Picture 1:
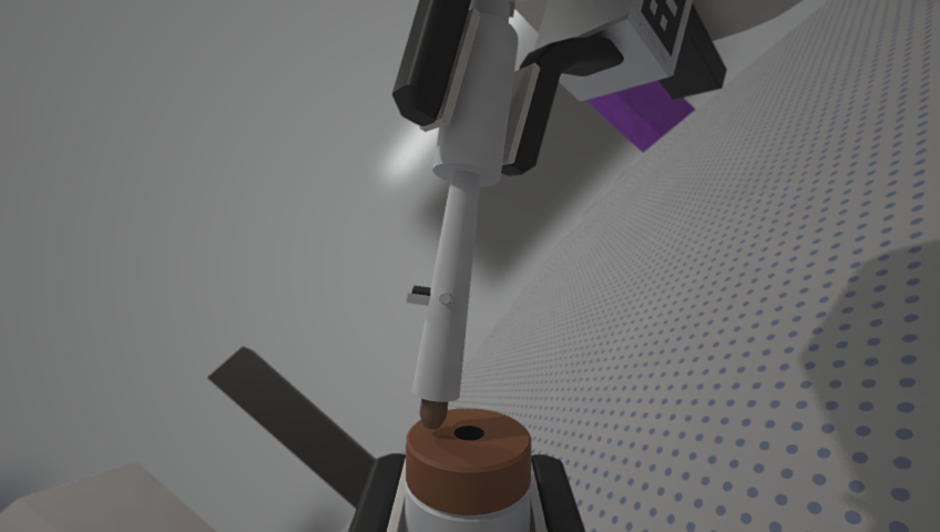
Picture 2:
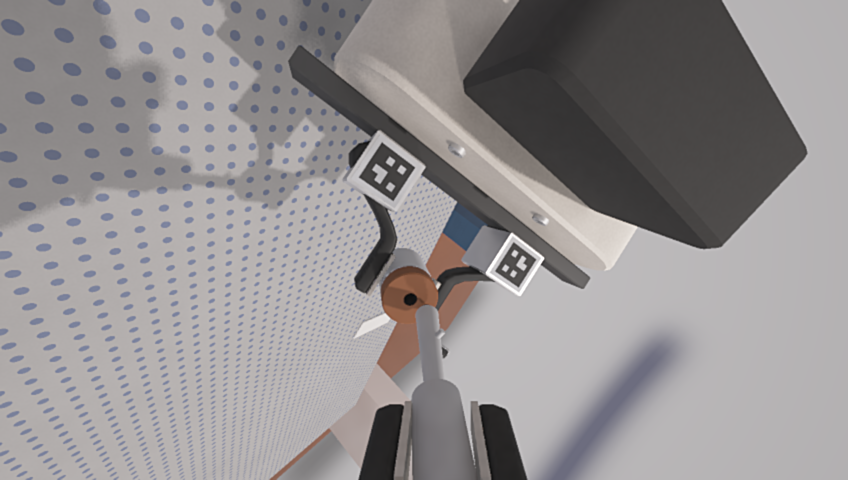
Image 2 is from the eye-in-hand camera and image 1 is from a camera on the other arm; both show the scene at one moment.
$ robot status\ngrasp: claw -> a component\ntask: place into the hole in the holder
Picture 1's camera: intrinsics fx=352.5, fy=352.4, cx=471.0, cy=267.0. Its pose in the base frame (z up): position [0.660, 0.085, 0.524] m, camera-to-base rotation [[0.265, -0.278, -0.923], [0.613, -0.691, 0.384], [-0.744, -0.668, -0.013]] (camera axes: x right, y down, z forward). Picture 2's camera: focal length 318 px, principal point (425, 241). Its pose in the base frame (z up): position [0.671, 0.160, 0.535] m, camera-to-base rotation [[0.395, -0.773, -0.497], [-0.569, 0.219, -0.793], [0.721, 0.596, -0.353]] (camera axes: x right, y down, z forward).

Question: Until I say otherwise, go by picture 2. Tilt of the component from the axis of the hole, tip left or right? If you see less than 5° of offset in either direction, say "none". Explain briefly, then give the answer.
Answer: Tip at (426, 307)
50 mm back along its center line: (442, 462)
If it were straight, that would be at (485, 458)
The difference has a component of 41.2 px left
At about 6.1 px/mm, that's 41.2 / 6.1 = 6.8 mm
Its tail end leans asin(6.8 / 50) = 8° that way, so its tip points right
Final answer: right
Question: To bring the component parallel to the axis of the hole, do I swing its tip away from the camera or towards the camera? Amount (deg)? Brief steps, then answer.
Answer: If it were straight, the component would be seen about 32° from end-on
It's seen about 30° from end-on
Its tail end leans 32 - 30 = 2° towards the camera, so its tip points away from the camera
Final answer: towards, 2°
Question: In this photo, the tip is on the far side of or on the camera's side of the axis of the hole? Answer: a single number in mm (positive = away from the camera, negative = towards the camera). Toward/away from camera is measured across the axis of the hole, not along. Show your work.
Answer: Picture 2: tip at (426, 307), hole at (410, 299)
Picture 1: tip at (431, 425), hole at (469, 432)
Let g be the gap along the axis, d the offset away from picture 2's camera, and s the offset to the right in picture 2
s ≈ 3.8 mm
In picture 2 it looks 3.9 mm out along the axis: 0.5 g + 0.87 d - 0.03 s = 3.9
In picture 1 it looks 0.8 mm out along the axis: 0.9 g + 0.26 d - 0.36 s = 0.8
Solving: g = 1.3 mm, d = 3.9 mm
Final answer: +3.9
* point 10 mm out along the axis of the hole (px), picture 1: (470, 363)
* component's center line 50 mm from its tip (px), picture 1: (478, 89)
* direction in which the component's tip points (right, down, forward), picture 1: [-0.13, 0.99, -0.06]
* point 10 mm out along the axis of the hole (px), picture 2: (415, 316)
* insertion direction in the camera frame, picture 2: [-0.19, -0.31, 0.93]
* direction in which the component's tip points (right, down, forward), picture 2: [-0.05, -0.31, 0.95]
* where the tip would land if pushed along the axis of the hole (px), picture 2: (425, 305)
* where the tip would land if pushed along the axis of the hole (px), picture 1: (431, 434)
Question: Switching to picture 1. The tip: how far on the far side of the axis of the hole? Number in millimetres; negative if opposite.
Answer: -0.5
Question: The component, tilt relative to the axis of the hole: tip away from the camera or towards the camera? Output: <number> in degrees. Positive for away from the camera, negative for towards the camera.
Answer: -4
